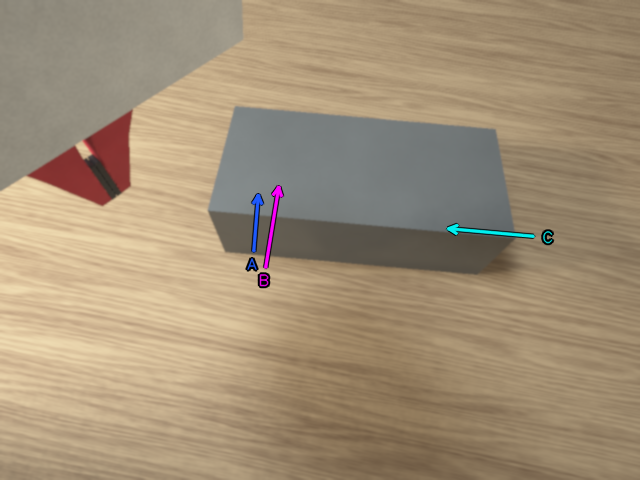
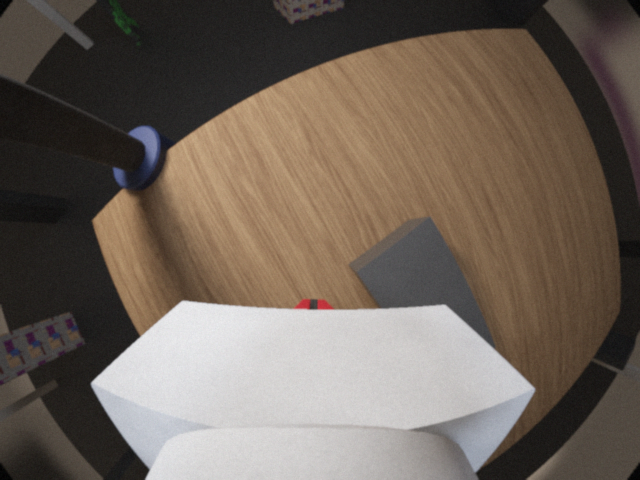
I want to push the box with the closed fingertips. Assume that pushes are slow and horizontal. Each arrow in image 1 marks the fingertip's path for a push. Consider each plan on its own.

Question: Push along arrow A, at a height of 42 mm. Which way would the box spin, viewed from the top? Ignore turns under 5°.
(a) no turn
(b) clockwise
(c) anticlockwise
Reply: b

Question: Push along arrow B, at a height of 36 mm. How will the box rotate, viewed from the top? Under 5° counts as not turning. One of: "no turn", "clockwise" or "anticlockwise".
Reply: clockwise

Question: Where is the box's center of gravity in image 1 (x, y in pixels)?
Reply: [357, 191]
